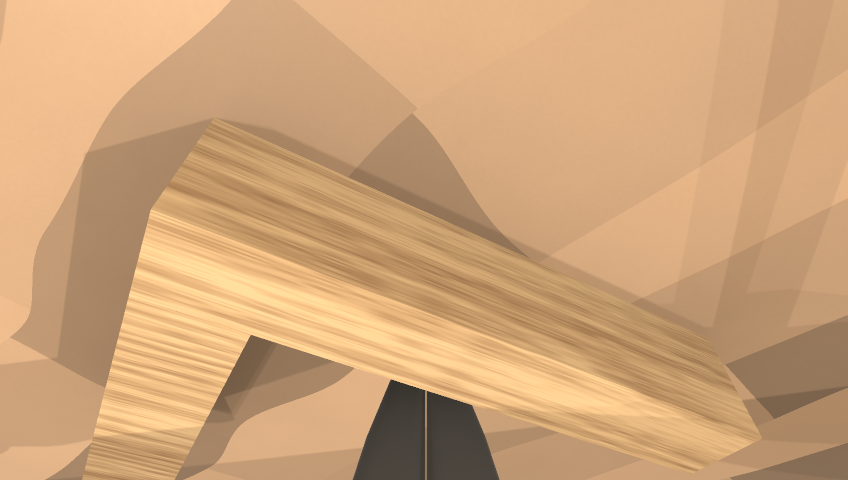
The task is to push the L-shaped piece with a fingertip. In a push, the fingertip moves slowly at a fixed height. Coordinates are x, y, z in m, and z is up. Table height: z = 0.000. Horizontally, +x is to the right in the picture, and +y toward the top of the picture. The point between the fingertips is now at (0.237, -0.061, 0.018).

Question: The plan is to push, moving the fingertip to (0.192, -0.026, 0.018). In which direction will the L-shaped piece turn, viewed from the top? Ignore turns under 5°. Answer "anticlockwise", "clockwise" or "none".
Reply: none
